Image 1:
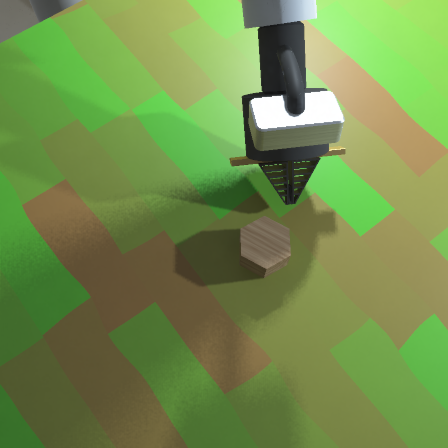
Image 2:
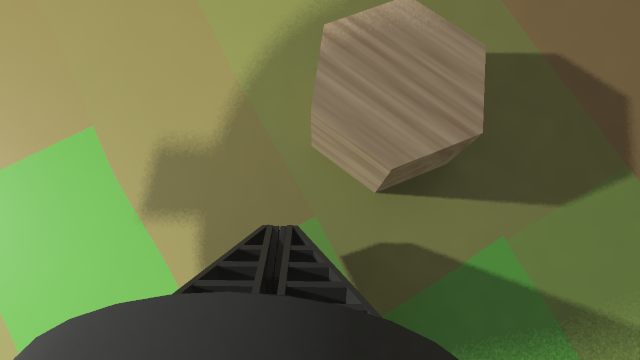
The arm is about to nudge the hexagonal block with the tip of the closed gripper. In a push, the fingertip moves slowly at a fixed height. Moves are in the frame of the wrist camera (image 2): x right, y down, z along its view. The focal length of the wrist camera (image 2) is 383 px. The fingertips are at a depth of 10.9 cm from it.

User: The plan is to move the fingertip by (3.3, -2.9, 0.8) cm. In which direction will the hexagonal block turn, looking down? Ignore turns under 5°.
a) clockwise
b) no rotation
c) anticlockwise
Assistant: c
